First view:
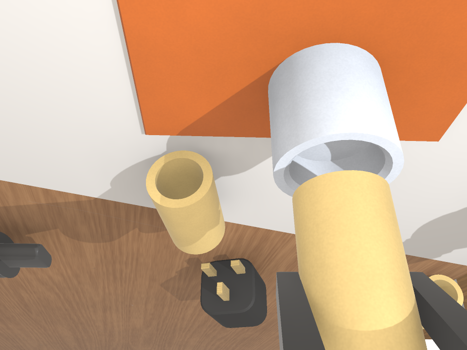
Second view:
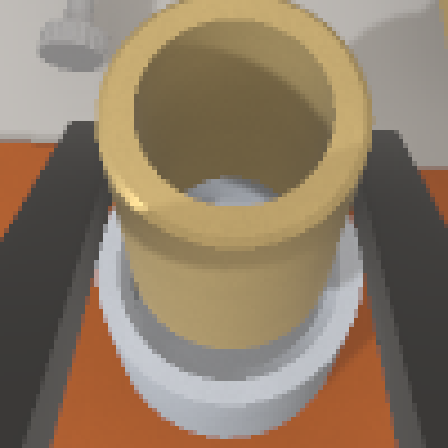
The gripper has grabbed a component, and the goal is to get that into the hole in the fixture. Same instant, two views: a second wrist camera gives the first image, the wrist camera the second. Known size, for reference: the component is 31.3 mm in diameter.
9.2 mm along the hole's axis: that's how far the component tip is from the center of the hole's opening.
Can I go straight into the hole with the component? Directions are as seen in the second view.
Yes. It's lined up and straight, so push it straight in.
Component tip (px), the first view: (340, 196)
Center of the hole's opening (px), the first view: (337, 172)
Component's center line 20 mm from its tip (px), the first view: (349, 253)
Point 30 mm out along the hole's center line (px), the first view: (350, 255)
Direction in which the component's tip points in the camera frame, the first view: [0.00, -0.84, 0.54]
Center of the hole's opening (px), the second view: (229, 265)
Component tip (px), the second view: (230, 246)
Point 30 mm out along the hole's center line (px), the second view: (231, 207)
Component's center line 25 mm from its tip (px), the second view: (232, 195)
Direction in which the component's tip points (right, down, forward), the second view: [0.00, 0.47, 0.88]
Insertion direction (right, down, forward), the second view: [0.00, 0.47, 0.88]
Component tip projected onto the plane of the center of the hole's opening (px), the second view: (230, 262)
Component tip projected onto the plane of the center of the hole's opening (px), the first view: (336, 172)

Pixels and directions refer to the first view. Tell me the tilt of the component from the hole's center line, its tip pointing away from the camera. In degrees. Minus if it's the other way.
0
